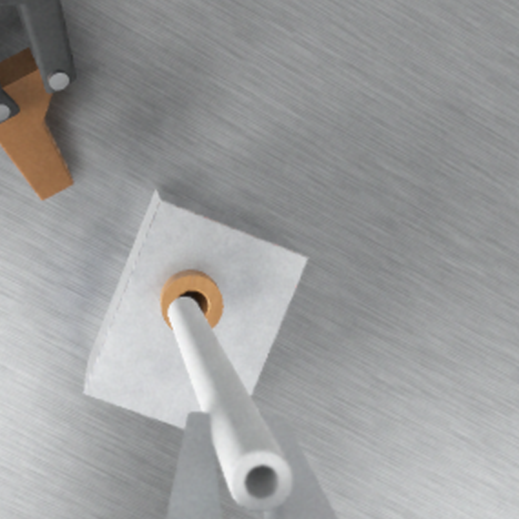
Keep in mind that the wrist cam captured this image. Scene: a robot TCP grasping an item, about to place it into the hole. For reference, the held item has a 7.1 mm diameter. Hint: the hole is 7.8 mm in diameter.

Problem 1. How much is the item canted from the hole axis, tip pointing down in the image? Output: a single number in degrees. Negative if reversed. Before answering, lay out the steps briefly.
Tip at (184, 312)
50 mm back along its center line: (212, 373)
If it were straight, that would be at (205, 386)
The difference has a component of 12.9 px up in the image
At about 5.91 px/mm, that's 12.9 / 5.91 = 2.2 mm
Its tail end leans asin(2.2 / 50) = 3° that way, so its tip points down in the image
Answer: 3
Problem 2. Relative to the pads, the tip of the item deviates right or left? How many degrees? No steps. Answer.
Left, 1 degree
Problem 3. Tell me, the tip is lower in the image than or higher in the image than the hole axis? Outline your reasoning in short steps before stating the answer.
Tip at (184, 312), hole at (192, 306)
Gap along the axis ≈ 12.8 mm
Pushed straight in, it lands at (180, 299)
Its miss has a component of 7.1 px up in the image
Scale that way ≈ 4.05 px/mm
Offset = 7.1 / 4.05 = 1.8 mm
Answer: Higher
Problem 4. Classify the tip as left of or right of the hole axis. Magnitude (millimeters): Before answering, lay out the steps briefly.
Tip at (184, 312), hole at (192, 306)
Gap along the axis ≈ 12.8 mm
Pushed straight in, it lands at (180, 299)
Its miss has a component of 12.1 px left
Scale that way ≈ 4.13 px/mm
Offset = 12.1 / 4.13 = 2.9 mm
Answer: Left, 2.9 mm
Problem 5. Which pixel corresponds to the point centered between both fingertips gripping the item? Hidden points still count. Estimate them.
(233, 423)
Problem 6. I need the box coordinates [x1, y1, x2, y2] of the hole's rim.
[176, 290, 208, 321]
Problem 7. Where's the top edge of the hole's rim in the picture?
(192, 290)
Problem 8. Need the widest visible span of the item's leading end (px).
32 px
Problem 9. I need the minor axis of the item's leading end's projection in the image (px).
31 px
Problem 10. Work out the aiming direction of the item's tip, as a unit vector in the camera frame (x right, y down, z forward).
[-0.11, -0.08, 0.99]
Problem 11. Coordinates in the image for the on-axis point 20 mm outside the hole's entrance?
(199, 327)
